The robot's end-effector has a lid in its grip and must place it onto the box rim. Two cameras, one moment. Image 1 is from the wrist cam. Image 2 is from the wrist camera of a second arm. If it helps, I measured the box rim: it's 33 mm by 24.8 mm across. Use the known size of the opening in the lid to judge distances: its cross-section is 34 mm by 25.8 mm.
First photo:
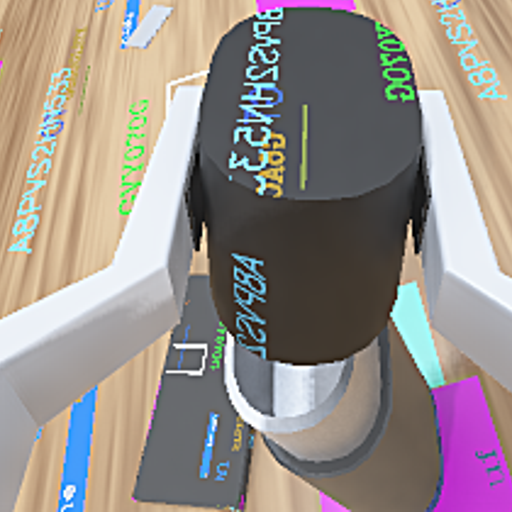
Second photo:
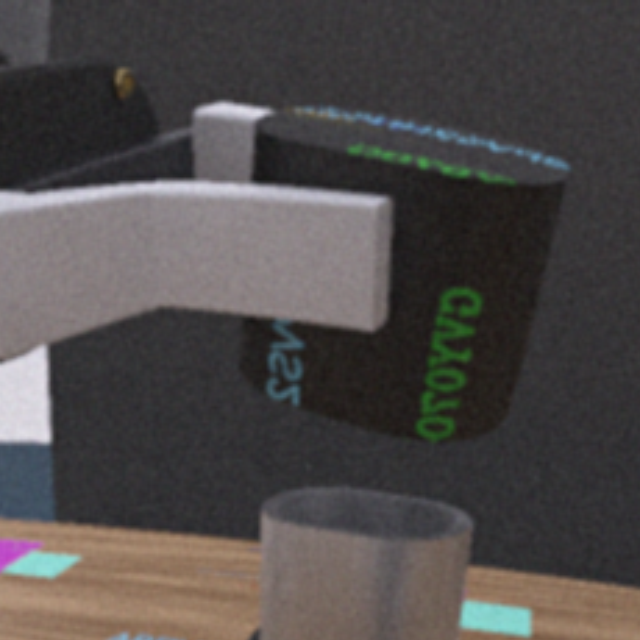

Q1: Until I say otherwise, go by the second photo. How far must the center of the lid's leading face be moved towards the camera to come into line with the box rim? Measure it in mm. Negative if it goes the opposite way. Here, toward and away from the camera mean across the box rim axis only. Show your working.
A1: The second photo: leading end at (375, 375), box rim at (366, 511)
The first photo: leading end at (305, 238), box rim at (289, 318)
Let g be the gap along the axis, d the offset away from the second photo's camera, and s the offset to the right in the second photo
s ≈ 0.3 mm
In the second photo it looks 19.1 mm out along the axis: 0.96 g + 0.27 d = 19.1
In the first photo it looks 9.6 mm across the axis (right is positive): -0.91 d + 0.41 s = 9.6
Solving: g = 22.8 mm, d = -10.4 mm
So: -10.4
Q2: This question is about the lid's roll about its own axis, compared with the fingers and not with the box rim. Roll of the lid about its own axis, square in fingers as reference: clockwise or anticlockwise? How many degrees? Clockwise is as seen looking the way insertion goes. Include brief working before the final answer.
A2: Across its leading end, its midline runs from (253, 340) to (506, 417)
Square in the fingers, that would run from (253, 340) to (506, 417)
So it's rolled about 0°
So: 0 deg
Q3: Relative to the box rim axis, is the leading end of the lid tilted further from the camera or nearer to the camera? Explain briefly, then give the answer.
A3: If it were straight, the lid would be seen about 83° from end-on
It's seen about 63° from end-on
Its rear end leans 83 - 63 = 20° nearer to the camera, so its leading end points further from the camera
So: Further
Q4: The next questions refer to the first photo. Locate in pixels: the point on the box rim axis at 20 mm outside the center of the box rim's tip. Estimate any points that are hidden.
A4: (254, 276)
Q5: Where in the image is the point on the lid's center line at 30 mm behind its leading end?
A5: (310, 103)
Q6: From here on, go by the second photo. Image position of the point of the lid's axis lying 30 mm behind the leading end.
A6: (408, 167)
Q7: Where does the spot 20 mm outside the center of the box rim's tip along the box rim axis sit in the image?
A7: (373, 385)
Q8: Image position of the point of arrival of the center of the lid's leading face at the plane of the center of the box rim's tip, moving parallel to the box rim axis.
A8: (367, 531)
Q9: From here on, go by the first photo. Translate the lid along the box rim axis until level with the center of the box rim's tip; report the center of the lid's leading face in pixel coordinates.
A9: (338, 290)
